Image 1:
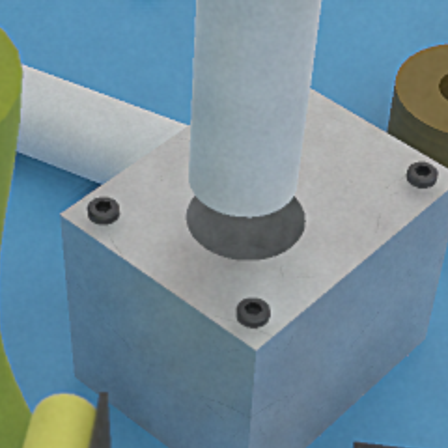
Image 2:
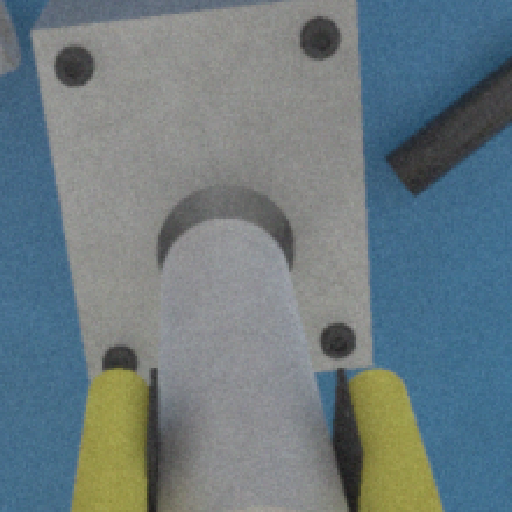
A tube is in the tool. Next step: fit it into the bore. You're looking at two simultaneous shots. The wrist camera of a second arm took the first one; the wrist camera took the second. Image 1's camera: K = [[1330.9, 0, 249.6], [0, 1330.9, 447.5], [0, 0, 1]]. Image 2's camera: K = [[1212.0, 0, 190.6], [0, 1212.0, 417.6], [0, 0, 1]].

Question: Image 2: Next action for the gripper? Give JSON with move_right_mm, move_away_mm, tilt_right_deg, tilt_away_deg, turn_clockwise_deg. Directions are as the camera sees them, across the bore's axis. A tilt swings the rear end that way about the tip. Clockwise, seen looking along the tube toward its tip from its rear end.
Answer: {"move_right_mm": 0.5, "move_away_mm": -0.9, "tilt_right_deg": -1, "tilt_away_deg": 1, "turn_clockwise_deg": 0}
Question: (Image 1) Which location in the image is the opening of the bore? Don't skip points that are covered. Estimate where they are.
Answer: (245, 217)
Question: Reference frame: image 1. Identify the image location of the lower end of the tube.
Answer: (243, 178)
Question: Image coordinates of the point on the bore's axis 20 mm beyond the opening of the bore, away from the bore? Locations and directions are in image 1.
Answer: (251, 130)
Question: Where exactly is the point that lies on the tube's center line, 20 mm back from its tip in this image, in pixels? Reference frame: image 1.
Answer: (251, 85)
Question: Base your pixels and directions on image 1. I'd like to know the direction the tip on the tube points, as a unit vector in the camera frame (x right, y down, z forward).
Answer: [-0.07, 0.60, 0.80]
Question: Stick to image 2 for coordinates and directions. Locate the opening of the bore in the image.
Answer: (225, 251)
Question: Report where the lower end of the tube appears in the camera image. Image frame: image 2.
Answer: (224, 279)
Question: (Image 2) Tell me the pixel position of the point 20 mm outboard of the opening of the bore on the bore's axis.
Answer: (229, 301)
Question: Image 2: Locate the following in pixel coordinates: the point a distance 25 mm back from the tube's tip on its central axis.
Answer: (232, 347)
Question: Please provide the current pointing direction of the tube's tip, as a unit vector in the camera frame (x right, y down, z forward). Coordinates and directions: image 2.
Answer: [-0.01, -0.46, 0.89]
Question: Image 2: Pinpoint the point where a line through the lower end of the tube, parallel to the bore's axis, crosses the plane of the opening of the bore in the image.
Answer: (223, 257)
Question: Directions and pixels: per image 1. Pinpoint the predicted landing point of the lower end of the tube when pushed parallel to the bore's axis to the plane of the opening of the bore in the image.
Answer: (240, 218)
